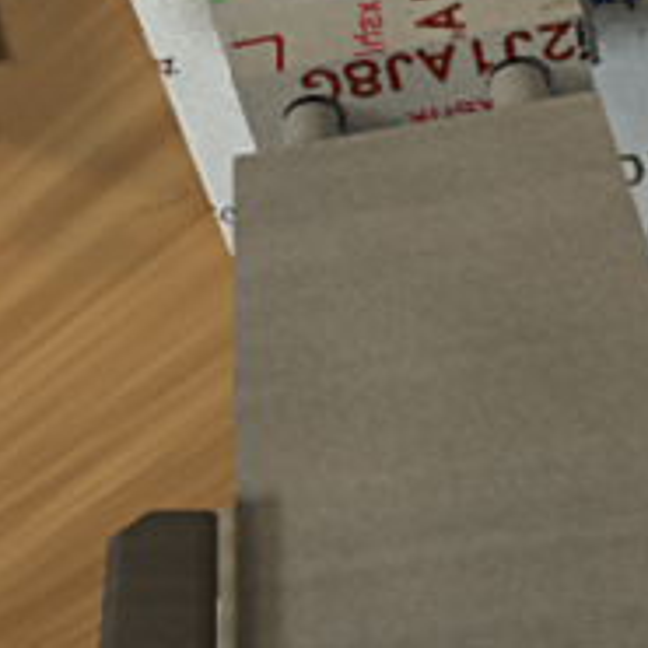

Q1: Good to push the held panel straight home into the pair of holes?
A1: Yes. It's lined up and straight, so slide it straight in.
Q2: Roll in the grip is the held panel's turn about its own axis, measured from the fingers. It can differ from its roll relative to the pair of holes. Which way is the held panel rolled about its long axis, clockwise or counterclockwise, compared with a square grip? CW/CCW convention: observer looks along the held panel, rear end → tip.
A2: counterclockwise
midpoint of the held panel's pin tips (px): [412, 98]
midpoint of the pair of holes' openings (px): [416, 98]
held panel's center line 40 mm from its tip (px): [475, 491]
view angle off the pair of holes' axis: 45°
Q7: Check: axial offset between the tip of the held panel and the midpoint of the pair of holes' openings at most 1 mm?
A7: yes
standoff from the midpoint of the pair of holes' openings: 0 mm
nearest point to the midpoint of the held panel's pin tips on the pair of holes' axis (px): [416, 99]
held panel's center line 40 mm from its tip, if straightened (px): [474, 492]
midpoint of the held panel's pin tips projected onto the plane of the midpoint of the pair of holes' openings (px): [412, 97]
